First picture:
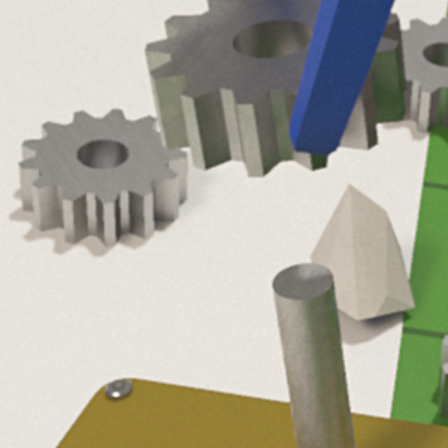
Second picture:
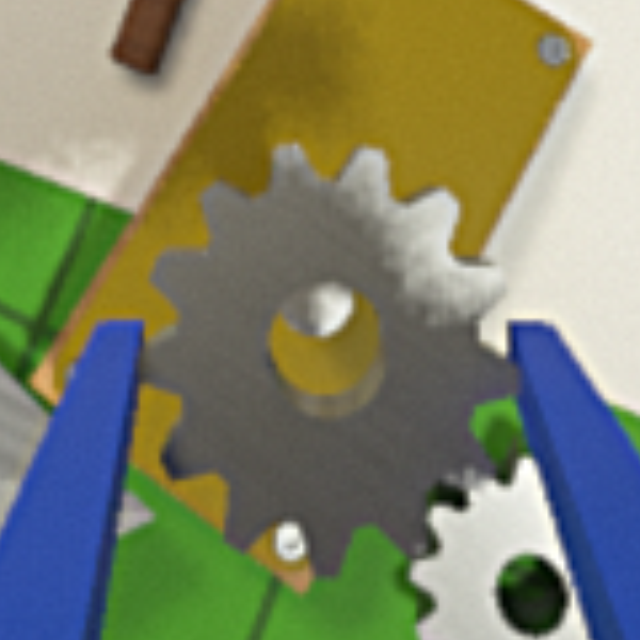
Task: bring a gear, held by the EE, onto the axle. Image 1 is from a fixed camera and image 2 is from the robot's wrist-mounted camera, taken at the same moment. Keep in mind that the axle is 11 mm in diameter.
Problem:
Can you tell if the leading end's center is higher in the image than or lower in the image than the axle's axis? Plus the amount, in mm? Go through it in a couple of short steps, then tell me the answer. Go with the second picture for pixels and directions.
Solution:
Leading end at [323, 332], axle at [314, 292]
Gap along the axis ≈ 35.3 mm
Pushed straight on, it lands at [313, 298]
Its miss has a component of 5.9 px down in the image
Scale that way ≈ 7.78 px/mm
Offset = 5.9 / 7.78 = 0.8 mm
Final answer: 0.8 mm lower
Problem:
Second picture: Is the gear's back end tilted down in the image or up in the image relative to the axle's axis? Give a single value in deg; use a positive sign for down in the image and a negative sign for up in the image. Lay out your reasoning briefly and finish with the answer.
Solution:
Leading end at [323, 332]
10 mm back along its center line: [326, 344]
If it were straight, that would be at [326, 344]
The difference has a component of 0.0 px up in the image
At about 10.19 px/mm, that's 0.0 / 10.19 = 0.0 mm
Its back end leans asin(0.0 / 10) = 0° that way
Final answer: 0
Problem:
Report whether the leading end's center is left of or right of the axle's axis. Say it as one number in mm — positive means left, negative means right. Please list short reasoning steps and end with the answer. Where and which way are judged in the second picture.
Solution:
Leading end at [323, 332], axle at [314, 292]
Gap along the axis ≈ 35.3 mm
Pushed straight on, it lands at [313, 298]
Its miss has a component of 0.8 px left
Scale that way ≈ 6.94 px/mm
Offset = 0.8 / 6.94 = 0.1 mm
Final answer: 0.1
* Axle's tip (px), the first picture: [302, 281]
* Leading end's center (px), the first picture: [282, 109]
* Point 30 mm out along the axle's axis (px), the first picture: [282, 136]
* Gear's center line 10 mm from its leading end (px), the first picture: [275, 56]
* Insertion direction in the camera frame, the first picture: [0.08, 0.84, 0.54]
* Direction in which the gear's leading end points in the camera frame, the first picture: [0.08, 0.84, 0.54]
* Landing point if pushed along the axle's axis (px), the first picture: [307, 280]
